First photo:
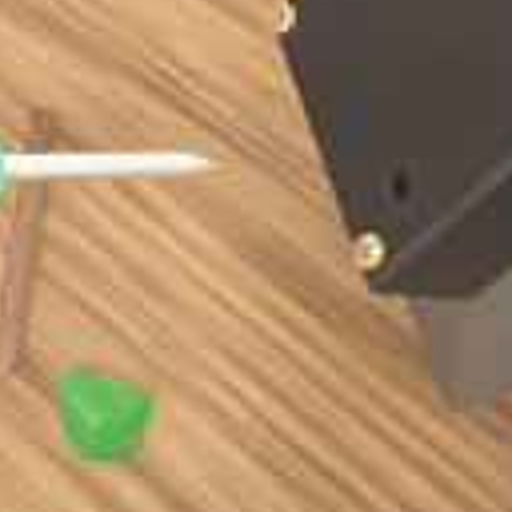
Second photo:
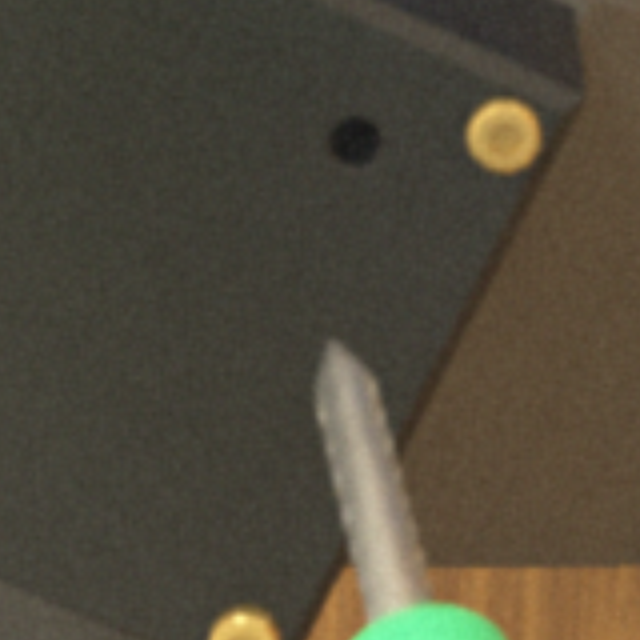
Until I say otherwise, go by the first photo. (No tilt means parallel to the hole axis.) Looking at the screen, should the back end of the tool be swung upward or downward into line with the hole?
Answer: upward
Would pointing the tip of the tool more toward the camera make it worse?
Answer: Yes
